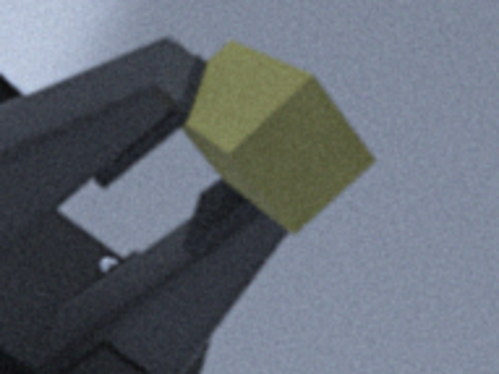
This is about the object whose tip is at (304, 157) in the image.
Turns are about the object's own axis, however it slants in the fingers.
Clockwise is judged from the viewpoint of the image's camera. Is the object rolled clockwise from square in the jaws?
yes
